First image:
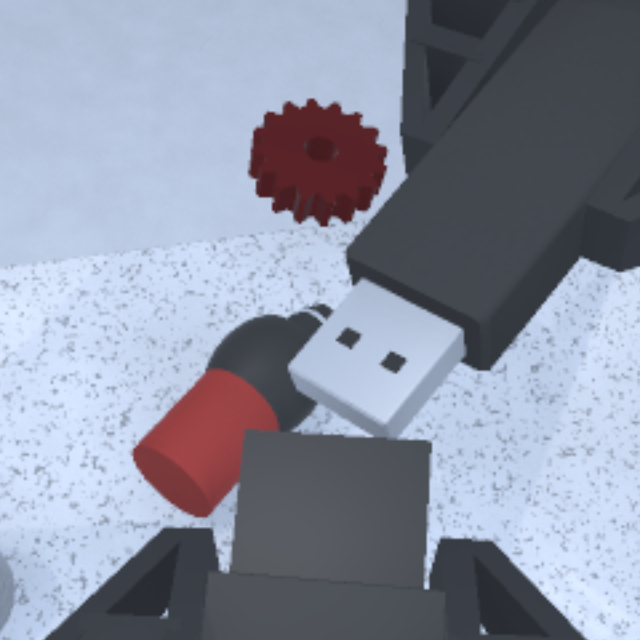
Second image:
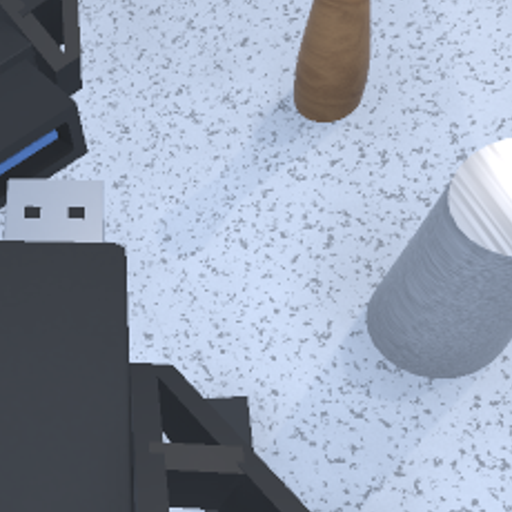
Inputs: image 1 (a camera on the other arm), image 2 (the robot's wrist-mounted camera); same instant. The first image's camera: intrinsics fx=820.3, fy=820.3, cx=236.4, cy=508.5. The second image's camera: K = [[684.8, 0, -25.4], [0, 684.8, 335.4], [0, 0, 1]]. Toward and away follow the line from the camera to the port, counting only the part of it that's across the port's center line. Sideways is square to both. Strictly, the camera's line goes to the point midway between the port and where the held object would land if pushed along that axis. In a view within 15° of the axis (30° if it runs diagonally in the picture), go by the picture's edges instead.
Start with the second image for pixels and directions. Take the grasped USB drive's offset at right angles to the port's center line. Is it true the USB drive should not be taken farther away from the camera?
Yes
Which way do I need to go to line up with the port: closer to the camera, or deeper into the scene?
Closer to the camera.
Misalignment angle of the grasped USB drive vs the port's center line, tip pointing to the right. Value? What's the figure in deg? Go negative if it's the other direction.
32
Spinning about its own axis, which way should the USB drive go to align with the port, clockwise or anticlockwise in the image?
It should go anticlockwise.
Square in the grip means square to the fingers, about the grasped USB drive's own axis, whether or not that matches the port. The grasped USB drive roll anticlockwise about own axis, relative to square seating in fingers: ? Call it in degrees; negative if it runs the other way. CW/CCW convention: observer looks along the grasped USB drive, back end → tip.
0
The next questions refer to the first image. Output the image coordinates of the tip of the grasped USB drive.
(337, 406)
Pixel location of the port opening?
(336, 450)
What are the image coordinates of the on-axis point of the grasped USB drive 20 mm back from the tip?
(463, 254)
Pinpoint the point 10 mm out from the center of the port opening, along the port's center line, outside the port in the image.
(344, 350)
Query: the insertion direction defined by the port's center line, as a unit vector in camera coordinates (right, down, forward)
[-0.10, 0.97, -0.23]
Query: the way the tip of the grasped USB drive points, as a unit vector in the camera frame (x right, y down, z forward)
[-0.63, 0.76, -0.12]
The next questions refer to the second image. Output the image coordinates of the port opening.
(30, 161)
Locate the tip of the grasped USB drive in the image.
(55, 190)
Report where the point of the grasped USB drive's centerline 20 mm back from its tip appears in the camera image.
(50, 321)
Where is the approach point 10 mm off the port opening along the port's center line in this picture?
(71, 203)
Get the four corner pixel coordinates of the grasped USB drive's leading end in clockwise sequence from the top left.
(8, 177), (103, 178), (100, 203), (9, 201)
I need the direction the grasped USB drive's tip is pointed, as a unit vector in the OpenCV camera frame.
[0.09, -0.85, 0.51]
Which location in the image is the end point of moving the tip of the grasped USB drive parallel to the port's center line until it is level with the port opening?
(35, 170)
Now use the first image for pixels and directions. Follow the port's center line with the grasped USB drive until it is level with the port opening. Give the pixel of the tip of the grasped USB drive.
(333, 456)
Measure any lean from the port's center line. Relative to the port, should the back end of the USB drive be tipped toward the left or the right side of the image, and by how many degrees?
Toward the left side, 34 degrees
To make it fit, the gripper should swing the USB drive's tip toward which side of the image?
Right
